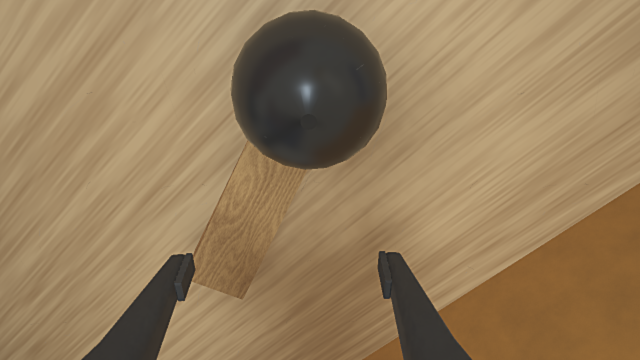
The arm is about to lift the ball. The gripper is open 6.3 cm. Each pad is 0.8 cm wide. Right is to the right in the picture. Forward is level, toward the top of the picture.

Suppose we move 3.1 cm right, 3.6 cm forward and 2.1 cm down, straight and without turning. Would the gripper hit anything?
No

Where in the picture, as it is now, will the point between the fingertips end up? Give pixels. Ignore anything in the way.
[376, 139]

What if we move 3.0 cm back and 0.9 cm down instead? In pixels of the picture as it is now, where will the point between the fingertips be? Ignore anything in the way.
[290, 305]

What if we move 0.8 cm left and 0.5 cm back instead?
[265, 271]
